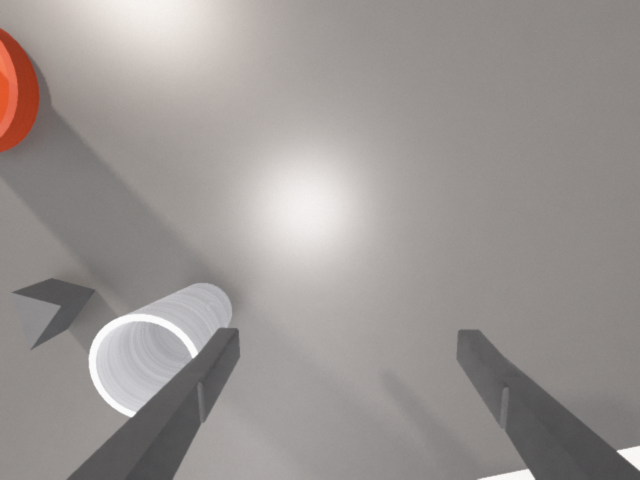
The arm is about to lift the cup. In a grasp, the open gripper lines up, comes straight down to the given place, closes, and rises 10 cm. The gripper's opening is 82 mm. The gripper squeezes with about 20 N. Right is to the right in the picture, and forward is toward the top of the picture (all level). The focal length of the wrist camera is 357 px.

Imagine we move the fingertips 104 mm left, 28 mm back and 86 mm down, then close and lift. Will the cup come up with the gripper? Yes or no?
Yes
